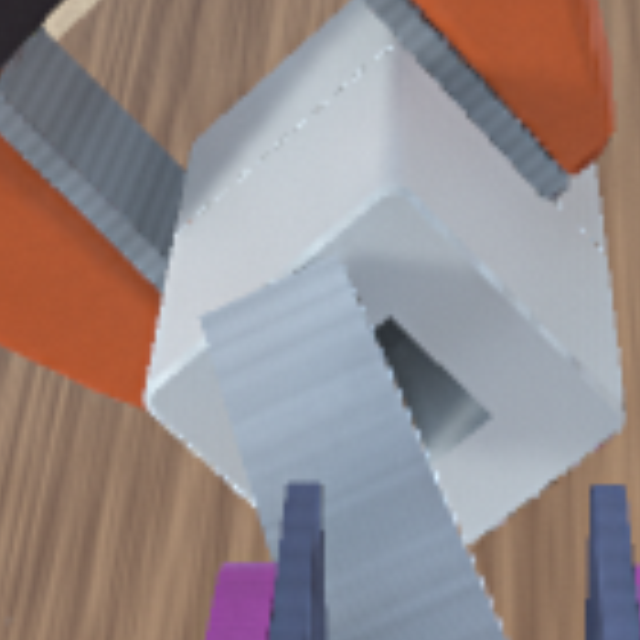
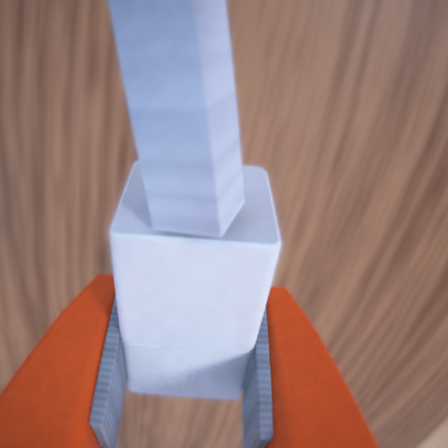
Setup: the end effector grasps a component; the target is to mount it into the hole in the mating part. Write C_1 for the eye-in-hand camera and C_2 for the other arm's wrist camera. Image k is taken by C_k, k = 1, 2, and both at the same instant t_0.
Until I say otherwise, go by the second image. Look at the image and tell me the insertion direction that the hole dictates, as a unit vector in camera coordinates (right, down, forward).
[-0.06, 0.73, 0.68]
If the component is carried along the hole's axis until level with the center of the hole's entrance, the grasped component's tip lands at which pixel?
(199, 223)
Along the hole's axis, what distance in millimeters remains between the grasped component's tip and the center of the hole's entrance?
1.1 mm
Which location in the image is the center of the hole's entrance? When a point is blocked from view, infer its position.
(198, 194)
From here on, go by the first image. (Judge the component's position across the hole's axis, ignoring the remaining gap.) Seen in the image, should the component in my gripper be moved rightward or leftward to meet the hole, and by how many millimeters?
Rightward, 5.0 mm
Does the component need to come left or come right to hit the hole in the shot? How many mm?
Right, 5.0 mm
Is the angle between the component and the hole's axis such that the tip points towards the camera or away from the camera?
away
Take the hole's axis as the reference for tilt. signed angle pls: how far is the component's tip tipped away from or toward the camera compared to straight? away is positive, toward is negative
+5°
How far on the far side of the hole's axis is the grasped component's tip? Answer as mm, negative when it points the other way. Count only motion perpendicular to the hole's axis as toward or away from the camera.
-4.2
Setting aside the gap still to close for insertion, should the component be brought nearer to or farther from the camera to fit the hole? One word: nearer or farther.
farther
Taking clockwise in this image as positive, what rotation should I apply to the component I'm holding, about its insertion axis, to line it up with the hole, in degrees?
-21°
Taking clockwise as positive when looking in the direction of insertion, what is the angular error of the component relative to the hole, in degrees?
21°
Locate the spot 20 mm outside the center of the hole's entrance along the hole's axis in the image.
(380, 610)
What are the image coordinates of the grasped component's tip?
(298, 348)
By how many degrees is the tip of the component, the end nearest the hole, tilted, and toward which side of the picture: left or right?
11° to the left
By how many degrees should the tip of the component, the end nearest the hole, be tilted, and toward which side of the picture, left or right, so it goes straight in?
11° to the right
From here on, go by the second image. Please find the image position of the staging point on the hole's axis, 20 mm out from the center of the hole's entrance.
(210, 39)
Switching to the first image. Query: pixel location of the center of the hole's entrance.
(386, 412)
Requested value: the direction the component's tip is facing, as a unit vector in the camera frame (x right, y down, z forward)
[-0.23, -0.52, 0.82]
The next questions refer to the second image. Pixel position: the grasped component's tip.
(200, 215)
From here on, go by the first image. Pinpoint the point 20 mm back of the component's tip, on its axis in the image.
(361, 516)
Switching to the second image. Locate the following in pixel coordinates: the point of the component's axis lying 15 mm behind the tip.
(182, 86)
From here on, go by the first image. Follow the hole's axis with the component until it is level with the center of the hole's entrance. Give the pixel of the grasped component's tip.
(299, 338)
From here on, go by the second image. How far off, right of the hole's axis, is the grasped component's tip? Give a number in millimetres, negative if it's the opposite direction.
0.4
